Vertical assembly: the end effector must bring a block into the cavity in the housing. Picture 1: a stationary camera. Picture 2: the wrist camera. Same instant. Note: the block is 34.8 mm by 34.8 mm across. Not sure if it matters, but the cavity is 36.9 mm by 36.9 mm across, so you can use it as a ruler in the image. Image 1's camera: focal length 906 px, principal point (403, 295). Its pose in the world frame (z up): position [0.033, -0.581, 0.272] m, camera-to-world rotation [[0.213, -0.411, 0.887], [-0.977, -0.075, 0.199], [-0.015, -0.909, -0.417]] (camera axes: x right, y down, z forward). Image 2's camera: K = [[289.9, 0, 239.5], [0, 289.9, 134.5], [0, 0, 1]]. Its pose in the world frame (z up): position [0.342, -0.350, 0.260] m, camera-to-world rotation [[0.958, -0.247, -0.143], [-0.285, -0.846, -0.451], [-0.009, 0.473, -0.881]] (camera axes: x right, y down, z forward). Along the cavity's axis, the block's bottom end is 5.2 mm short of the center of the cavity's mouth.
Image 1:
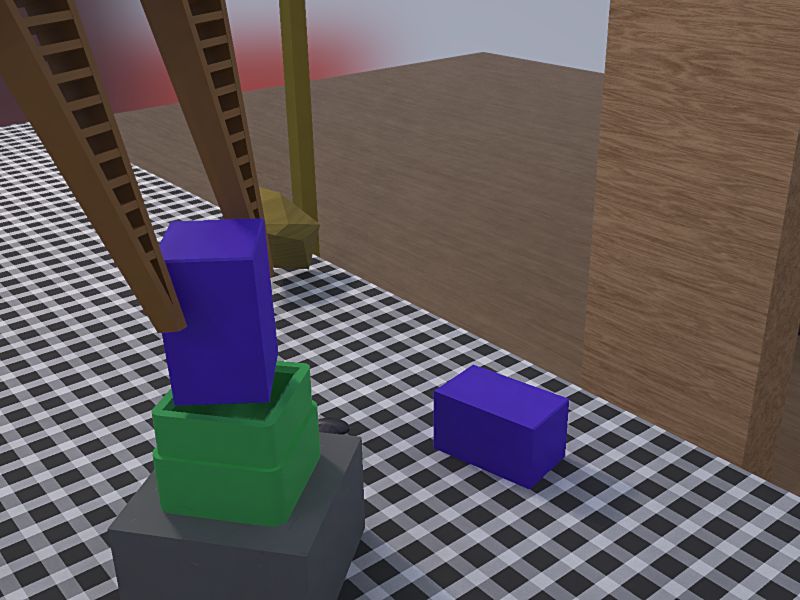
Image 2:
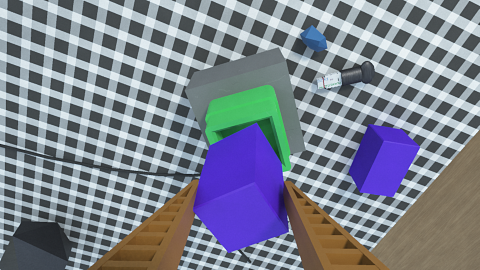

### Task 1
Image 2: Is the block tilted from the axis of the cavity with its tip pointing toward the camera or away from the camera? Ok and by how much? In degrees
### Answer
toward, 1°
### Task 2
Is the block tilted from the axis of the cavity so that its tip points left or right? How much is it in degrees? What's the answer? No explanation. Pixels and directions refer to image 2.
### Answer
right, 3°
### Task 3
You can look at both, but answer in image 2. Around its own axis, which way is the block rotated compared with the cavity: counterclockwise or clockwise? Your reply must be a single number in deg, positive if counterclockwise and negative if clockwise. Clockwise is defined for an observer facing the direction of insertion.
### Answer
14
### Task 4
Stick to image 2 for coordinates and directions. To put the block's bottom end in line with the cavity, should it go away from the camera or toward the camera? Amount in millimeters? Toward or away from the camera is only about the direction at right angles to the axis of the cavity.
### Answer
0.0 mm
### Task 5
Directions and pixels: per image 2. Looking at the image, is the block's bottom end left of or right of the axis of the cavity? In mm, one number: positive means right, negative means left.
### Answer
-2.5
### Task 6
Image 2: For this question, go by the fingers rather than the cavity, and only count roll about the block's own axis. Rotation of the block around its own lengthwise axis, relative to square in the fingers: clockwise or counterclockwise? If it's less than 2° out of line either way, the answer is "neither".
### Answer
counterclockwise
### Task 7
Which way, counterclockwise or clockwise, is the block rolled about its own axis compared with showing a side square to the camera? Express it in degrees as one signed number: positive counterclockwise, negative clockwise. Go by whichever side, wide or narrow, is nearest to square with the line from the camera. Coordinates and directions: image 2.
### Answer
34
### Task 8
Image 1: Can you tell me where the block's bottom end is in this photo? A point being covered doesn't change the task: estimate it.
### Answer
(228, 379)
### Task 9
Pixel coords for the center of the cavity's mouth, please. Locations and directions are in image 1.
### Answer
(233, 387)
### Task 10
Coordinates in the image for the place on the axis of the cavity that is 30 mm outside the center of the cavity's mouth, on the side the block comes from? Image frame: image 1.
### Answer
(226, 318)
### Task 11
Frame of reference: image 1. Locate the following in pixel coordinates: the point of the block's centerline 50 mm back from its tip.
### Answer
(212, 262)
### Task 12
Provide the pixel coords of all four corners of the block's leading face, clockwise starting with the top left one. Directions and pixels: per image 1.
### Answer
(193, 357), (276, 355), (267, 402), (177, 405)
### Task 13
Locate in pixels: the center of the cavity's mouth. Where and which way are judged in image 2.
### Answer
(249, 150)
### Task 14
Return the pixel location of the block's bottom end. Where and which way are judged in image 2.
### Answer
(246, 154)
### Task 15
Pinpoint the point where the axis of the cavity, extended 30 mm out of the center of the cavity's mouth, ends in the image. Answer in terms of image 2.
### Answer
(251, 176)
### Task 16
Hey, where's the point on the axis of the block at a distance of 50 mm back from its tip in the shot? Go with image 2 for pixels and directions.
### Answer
(241, 208)
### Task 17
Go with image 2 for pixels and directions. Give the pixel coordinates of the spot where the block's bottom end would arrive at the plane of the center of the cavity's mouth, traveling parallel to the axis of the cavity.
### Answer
(246, 150)
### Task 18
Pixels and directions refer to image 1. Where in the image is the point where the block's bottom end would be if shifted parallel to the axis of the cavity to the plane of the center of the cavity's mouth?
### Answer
(230, 390)
